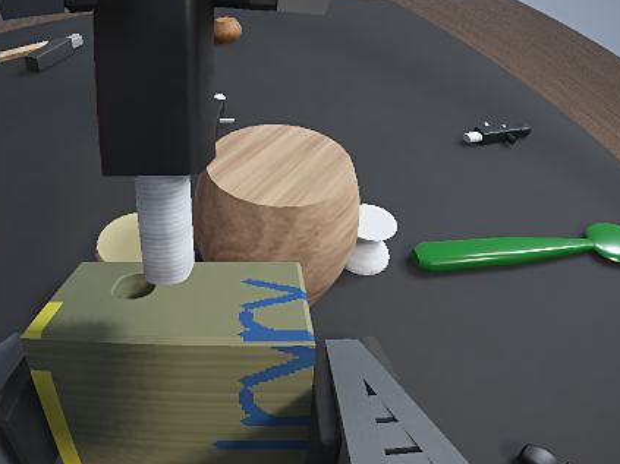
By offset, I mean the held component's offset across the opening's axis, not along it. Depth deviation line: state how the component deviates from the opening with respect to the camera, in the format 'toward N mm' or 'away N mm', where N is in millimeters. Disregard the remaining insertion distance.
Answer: toward 12 mm

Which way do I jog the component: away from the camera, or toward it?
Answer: away

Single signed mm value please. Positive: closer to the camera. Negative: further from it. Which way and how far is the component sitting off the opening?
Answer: 12

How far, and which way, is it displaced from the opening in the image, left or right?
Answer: 4 mm right

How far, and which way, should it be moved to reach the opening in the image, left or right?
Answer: 4 mm left

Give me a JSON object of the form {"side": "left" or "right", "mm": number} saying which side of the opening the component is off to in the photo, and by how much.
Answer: {"side": "right", "mm": 4}
